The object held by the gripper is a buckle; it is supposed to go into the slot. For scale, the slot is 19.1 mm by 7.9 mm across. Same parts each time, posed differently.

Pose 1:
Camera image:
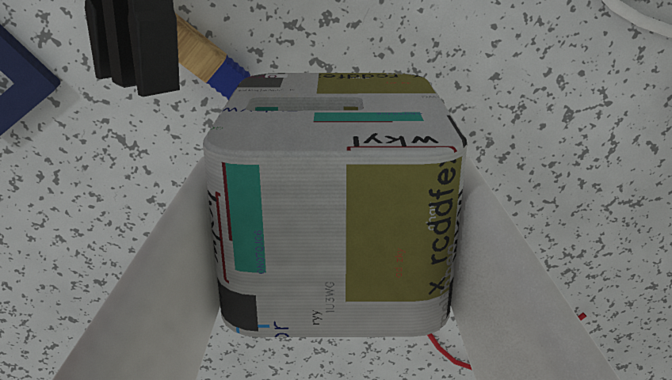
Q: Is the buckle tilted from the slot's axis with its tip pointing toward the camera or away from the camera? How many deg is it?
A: away, 1°
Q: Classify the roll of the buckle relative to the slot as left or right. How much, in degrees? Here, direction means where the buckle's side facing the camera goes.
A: left, 43°
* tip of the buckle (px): (136, 83)

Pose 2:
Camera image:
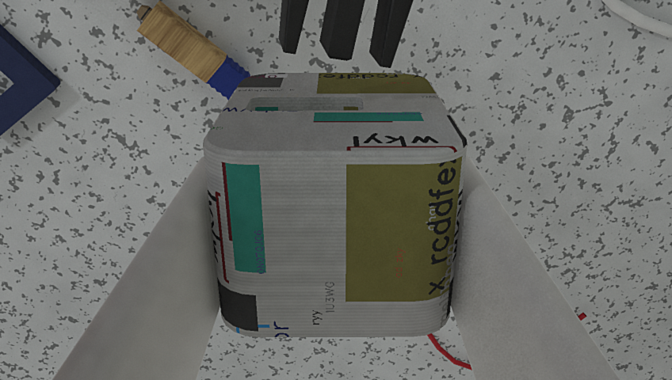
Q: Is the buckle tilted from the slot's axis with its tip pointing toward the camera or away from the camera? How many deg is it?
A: away, 5°
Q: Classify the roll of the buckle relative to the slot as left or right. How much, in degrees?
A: right, 12°
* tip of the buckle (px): (334, 52)

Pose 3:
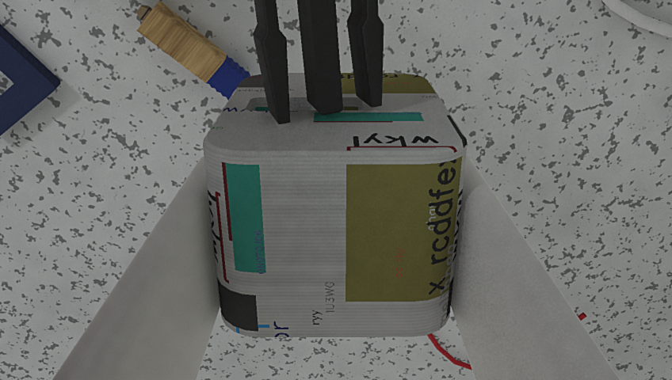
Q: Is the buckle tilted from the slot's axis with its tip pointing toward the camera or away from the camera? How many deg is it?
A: away, 2°
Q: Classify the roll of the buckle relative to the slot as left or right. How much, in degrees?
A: right, 18°
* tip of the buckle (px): (324, 108)

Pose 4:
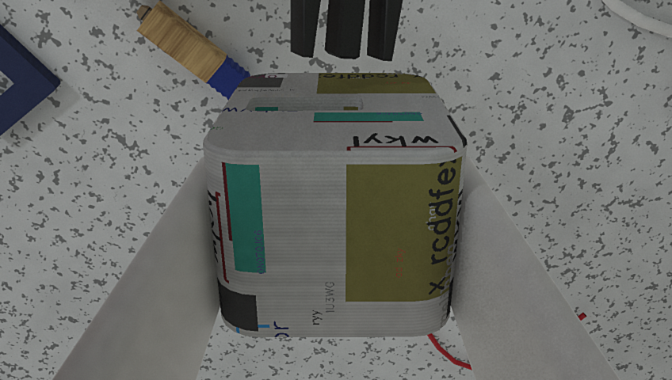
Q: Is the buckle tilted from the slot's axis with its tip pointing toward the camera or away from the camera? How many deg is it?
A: toward, 5°
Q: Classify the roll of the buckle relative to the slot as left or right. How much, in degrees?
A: right, 22°
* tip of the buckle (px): (341, 56)

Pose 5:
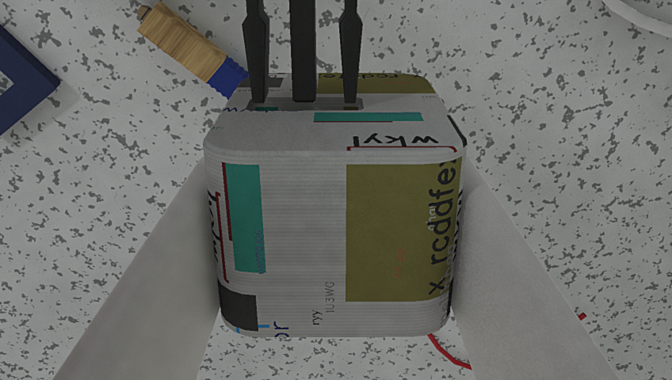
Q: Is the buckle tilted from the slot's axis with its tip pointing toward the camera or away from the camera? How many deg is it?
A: 0°
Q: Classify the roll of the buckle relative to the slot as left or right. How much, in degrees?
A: 0°
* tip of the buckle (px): (305, 97)

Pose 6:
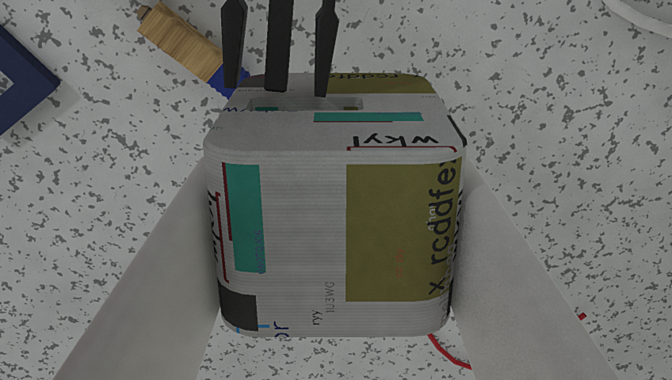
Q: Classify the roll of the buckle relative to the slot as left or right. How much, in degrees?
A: right, 2°
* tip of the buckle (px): (276, 87)

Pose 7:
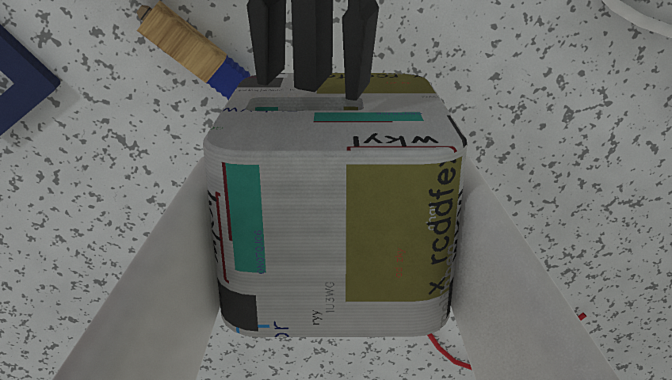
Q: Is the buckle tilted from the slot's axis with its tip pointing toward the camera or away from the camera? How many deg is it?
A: away, 11°
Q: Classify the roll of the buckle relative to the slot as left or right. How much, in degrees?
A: left, 20°
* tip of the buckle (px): (313, 82)

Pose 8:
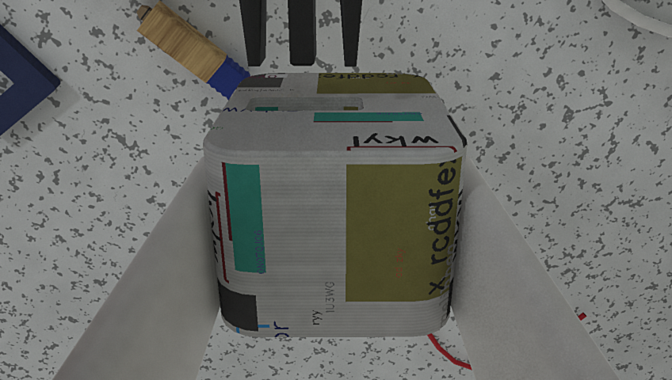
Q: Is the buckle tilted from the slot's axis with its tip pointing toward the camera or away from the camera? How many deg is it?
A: 0°
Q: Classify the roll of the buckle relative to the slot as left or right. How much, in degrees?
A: left, 1°
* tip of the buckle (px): (303, 61)
